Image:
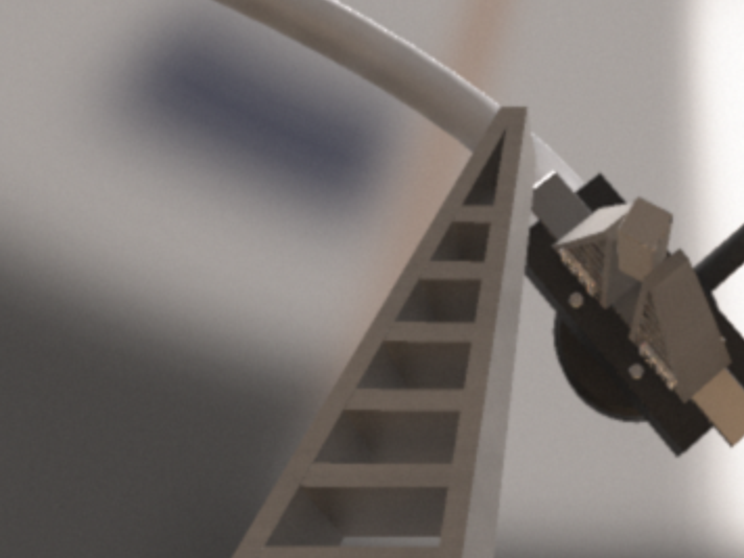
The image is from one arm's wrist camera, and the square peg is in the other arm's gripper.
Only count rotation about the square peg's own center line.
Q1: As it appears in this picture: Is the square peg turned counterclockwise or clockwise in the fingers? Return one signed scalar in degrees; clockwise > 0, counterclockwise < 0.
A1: -21
